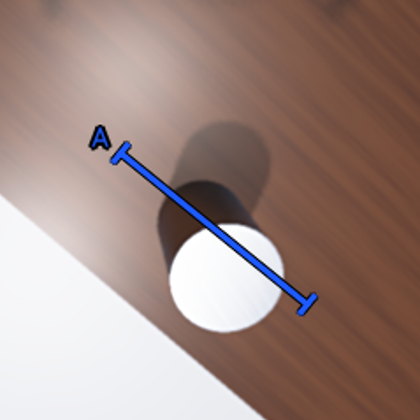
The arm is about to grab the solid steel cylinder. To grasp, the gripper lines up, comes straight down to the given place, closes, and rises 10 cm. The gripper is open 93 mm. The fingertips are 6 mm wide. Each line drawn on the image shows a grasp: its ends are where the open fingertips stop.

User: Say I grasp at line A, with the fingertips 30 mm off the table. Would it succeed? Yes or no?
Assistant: Yes
